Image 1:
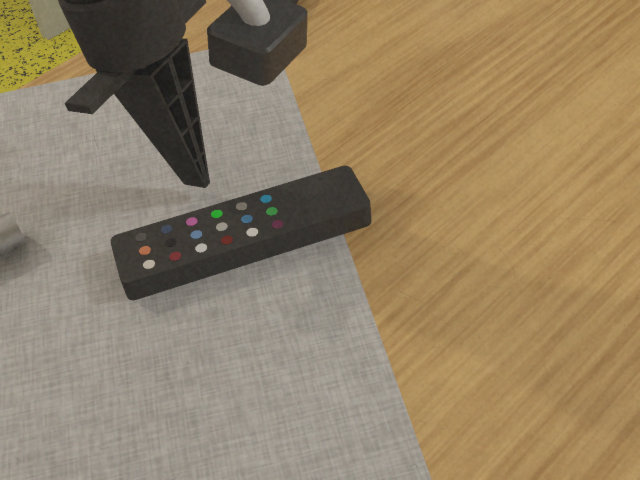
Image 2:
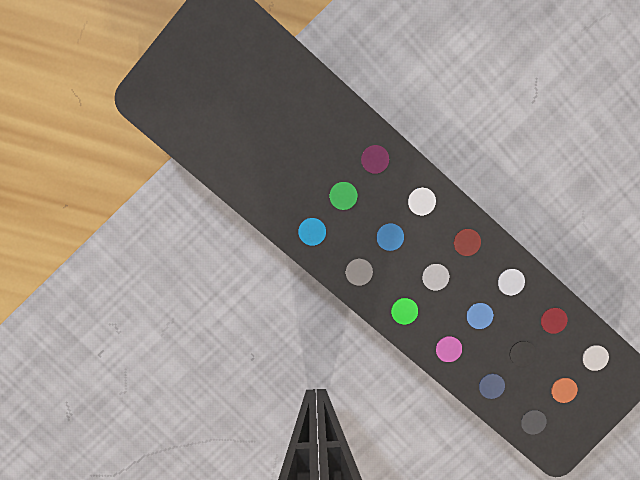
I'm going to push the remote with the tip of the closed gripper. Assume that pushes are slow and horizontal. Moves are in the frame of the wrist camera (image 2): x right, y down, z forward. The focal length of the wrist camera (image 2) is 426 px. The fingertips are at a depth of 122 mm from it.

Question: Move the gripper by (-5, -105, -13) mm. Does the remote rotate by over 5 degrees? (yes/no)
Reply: yes

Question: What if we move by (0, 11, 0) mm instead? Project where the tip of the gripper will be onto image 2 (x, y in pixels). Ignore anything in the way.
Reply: (317, 454)

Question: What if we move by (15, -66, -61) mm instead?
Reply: (420, 128)
